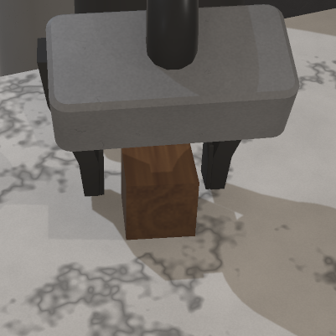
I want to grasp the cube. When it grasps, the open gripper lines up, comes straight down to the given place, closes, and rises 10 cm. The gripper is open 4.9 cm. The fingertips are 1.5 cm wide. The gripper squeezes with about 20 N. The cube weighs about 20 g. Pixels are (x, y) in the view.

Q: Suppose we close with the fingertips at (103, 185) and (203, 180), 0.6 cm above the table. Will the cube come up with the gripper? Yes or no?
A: Yes
